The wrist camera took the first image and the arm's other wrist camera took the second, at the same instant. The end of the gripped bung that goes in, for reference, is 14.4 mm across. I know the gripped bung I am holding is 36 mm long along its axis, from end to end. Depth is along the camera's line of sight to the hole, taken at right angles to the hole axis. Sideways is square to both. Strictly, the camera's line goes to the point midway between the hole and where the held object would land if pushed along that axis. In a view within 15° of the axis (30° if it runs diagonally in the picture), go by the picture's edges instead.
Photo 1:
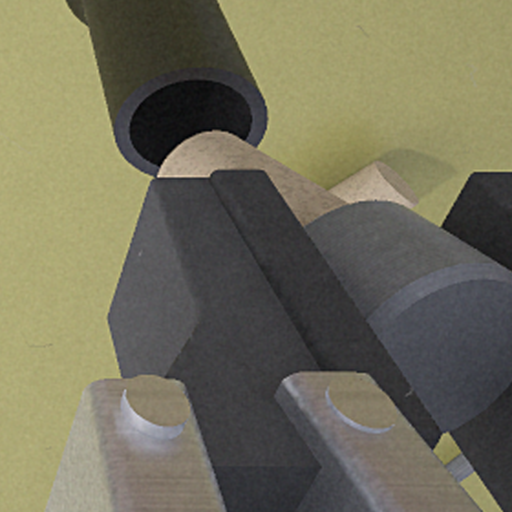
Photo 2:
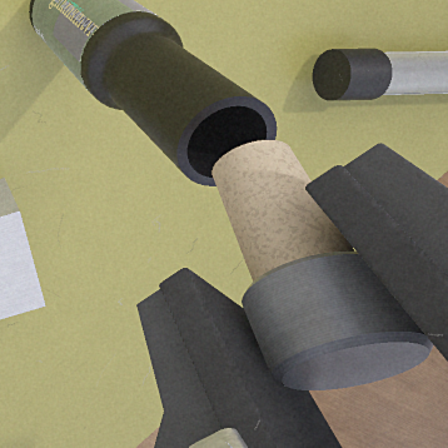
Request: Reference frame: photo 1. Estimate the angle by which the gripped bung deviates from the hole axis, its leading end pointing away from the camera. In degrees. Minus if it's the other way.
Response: 2
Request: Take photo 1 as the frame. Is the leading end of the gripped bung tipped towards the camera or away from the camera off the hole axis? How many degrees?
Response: Away, 2°
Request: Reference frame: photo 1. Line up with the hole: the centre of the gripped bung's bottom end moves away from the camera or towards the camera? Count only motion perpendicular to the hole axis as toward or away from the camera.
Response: Towards
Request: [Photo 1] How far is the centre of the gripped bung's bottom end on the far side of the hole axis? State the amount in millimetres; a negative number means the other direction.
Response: 1.0
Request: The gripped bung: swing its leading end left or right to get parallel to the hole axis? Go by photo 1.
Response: Right
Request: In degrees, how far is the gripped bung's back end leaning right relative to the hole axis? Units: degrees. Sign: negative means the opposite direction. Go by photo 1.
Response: 23
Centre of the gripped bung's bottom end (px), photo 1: (202, 177)
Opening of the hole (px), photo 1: (189, 126)
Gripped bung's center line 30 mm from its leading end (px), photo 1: (392, 324)
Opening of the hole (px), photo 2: (226, 142)
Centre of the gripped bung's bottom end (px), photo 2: (251, 163)
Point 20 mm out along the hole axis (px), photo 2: (294, 200)
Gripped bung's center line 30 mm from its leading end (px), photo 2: (333, 328)
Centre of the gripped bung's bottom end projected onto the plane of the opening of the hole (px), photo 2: (223, 139)
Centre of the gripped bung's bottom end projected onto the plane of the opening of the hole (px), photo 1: (187, 133)
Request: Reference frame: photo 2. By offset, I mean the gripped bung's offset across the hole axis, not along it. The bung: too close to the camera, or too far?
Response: Too close
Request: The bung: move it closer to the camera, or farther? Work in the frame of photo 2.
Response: Farther
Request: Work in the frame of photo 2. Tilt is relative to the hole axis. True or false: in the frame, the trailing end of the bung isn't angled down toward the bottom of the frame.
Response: False
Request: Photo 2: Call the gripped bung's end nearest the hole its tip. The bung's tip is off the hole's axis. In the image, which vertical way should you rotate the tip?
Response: Down
